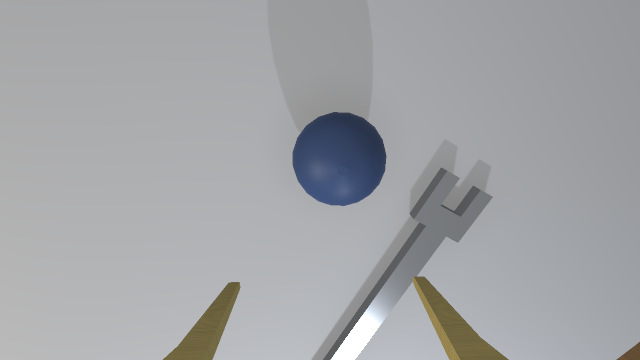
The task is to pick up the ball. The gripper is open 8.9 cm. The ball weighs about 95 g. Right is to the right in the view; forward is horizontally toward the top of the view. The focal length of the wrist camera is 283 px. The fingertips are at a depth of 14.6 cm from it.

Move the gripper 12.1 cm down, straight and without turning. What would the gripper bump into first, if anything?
The table

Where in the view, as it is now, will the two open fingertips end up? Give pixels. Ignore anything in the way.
(275, 201) and (371, 198)

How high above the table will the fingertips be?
-1.0 cm
